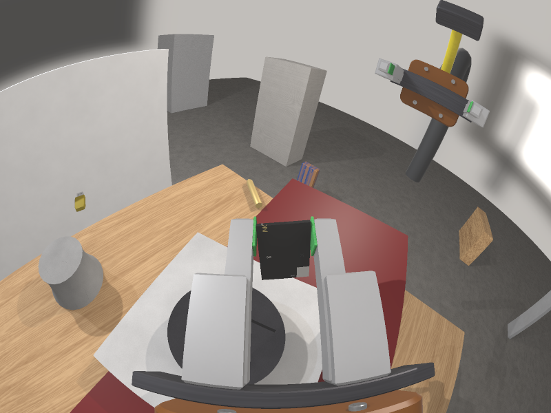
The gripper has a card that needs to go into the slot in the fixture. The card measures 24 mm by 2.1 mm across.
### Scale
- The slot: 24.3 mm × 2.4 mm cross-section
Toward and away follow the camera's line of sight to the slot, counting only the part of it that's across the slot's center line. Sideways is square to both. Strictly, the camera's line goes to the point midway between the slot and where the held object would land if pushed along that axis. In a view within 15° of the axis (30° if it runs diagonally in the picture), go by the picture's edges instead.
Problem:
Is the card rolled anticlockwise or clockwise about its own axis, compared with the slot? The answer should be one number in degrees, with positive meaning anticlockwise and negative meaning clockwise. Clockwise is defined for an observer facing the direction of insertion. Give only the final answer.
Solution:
23.8
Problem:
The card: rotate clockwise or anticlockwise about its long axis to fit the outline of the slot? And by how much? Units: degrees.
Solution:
23.8° clockwise
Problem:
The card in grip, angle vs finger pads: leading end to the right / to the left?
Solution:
Right
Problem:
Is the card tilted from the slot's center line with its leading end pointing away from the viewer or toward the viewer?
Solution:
Toward
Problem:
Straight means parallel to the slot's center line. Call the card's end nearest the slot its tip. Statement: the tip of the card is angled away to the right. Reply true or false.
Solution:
true
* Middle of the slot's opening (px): (261, 325)
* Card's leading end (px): (285, 277)
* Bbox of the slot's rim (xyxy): [247, 317, 276, 332]
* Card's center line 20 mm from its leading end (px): (284, 245)
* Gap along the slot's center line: 80.0 mm
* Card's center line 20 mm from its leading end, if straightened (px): (295, 254)
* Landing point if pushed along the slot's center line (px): (262, 325)
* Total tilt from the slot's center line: 21.7°
